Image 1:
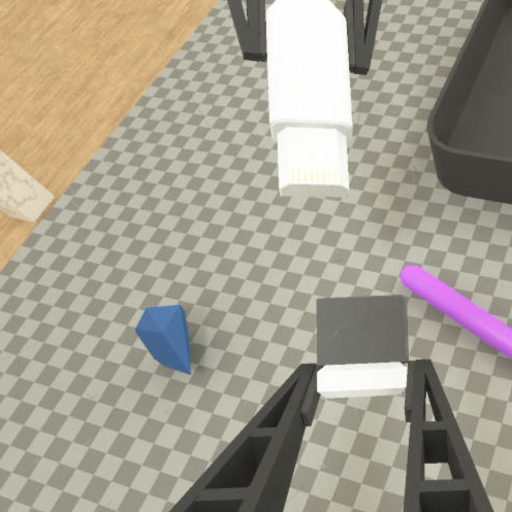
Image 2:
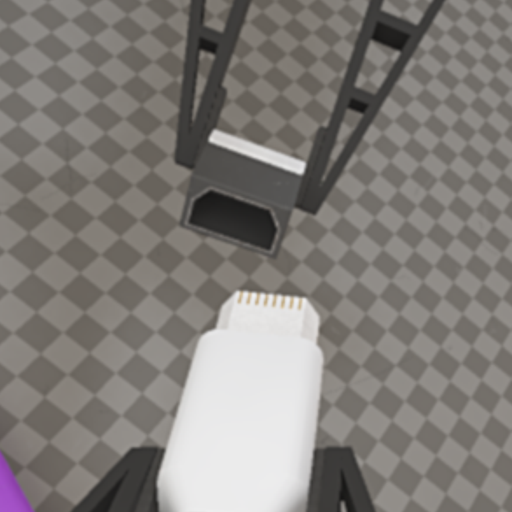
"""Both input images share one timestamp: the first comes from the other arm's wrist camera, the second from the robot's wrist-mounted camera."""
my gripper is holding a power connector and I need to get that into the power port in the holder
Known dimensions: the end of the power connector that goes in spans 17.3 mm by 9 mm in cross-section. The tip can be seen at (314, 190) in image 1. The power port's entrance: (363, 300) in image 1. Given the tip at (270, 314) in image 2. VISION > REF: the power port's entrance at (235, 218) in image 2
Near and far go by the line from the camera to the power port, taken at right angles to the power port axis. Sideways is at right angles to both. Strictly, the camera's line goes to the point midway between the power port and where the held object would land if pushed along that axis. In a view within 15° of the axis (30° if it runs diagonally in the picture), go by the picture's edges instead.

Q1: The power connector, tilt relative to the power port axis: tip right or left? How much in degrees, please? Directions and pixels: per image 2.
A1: Left, 2 deg
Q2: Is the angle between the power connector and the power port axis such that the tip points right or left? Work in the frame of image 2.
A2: Left
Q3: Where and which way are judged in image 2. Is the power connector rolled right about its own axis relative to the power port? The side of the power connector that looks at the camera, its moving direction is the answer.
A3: No
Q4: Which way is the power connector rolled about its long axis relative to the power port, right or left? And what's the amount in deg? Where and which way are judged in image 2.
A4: Left, 14 deg
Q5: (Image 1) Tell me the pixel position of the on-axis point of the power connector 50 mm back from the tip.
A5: (306, 15)
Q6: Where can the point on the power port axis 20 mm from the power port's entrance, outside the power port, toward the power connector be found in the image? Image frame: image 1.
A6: (362, 223)
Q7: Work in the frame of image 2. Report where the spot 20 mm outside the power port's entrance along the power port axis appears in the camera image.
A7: (215, 270)
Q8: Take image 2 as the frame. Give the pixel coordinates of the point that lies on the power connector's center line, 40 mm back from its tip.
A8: (239, 472)
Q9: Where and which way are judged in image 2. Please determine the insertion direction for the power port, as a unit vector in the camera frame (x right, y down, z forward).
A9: [0.03, -0.61, 0.79]
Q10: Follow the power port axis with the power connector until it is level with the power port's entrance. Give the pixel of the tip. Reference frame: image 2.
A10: (291, 235)
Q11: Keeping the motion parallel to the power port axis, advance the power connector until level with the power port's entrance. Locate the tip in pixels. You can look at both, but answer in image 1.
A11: (316, 301)
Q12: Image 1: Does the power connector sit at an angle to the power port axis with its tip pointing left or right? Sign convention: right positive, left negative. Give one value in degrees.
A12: +2
